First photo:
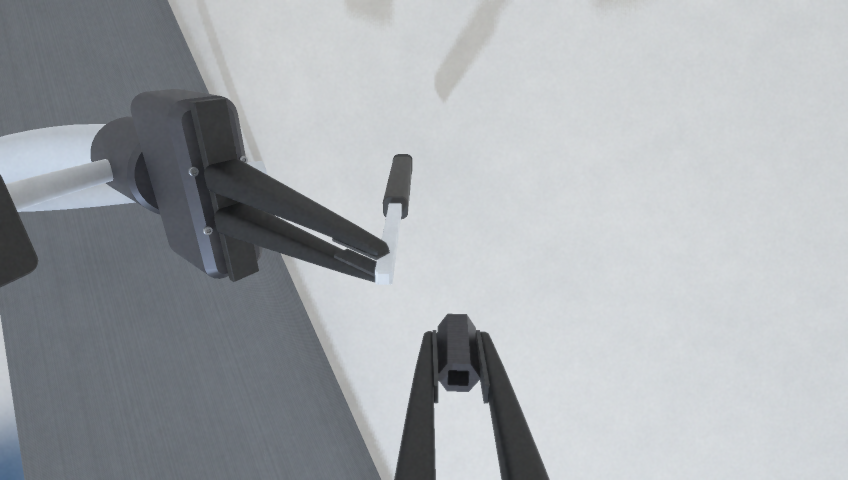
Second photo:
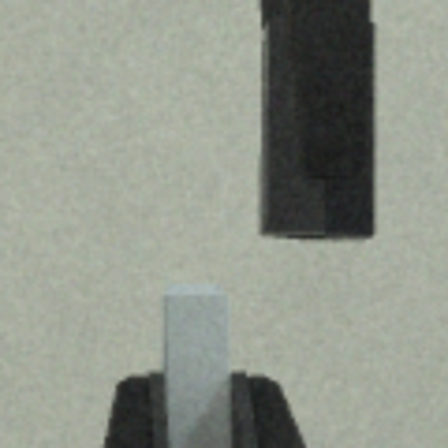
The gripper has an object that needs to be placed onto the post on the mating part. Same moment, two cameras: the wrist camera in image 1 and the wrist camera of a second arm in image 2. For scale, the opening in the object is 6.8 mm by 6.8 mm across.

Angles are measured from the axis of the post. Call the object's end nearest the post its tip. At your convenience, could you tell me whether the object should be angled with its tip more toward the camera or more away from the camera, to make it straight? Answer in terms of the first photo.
Away
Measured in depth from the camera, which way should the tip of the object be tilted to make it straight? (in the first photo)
Away from the camera
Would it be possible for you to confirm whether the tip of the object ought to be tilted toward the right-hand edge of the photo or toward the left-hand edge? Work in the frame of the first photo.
It ought to be tilted toward the left-hand edge.
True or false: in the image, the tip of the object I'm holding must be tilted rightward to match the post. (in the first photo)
False
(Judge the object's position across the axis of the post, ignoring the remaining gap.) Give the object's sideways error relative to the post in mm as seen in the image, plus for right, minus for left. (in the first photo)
+27.3 mm
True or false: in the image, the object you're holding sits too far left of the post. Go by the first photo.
False
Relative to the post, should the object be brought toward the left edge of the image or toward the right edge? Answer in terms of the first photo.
It should be brought toward the left edge.
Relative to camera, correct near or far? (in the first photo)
Near
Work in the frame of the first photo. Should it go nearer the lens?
Yes
